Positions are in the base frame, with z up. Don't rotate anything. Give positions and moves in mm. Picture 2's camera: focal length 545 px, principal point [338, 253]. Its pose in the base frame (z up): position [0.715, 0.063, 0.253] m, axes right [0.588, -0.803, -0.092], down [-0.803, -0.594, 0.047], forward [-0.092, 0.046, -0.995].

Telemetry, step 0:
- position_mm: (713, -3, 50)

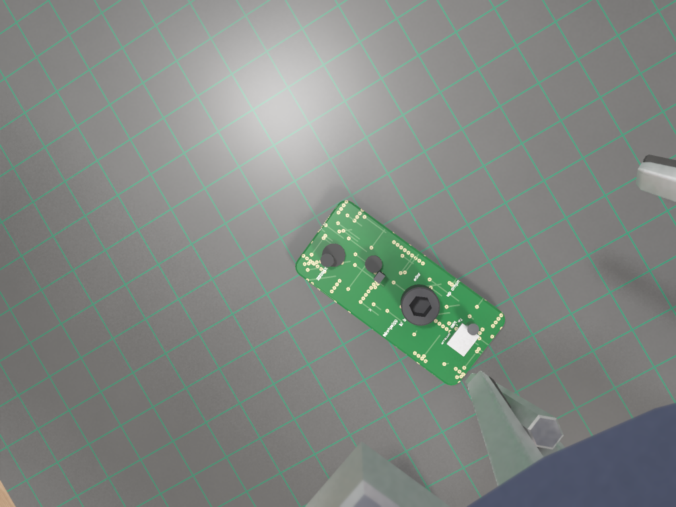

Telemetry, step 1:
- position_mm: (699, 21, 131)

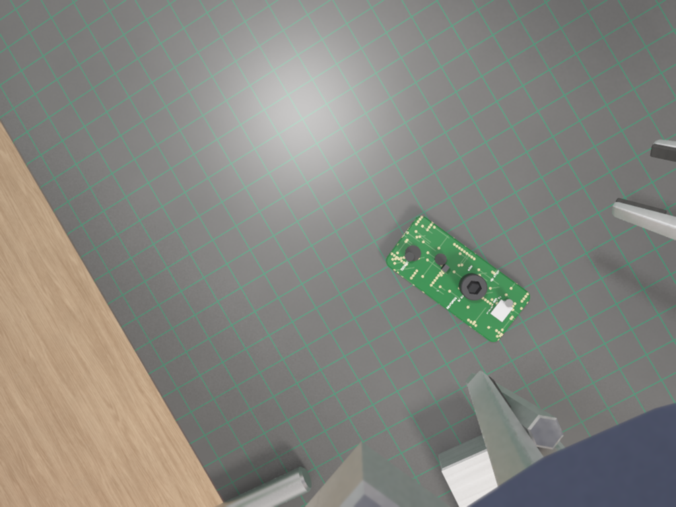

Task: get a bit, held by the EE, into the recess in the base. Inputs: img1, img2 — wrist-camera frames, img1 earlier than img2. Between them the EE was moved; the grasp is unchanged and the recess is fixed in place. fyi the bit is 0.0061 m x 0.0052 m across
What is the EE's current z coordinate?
131
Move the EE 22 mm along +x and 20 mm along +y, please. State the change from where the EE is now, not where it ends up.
(22, 20, 0)
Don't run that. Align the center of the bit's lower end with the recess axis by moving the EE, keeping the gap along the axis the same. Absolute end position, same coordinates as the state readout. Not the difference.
(721, 21, 131)
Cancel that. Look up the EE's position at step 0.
(713, -3, 50)
